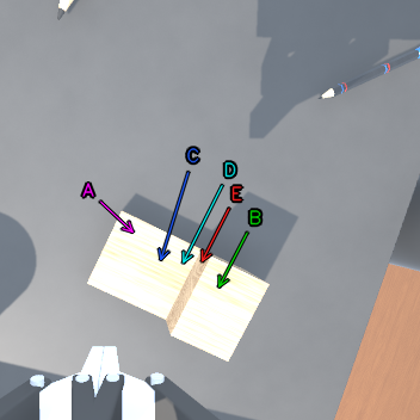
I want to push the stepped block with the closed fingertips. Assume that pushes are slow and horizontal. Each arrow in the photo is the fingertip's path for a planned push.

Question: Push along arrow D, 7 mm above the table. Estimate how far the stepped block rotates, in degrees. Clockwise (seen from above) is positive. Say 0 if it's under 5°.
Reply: -9
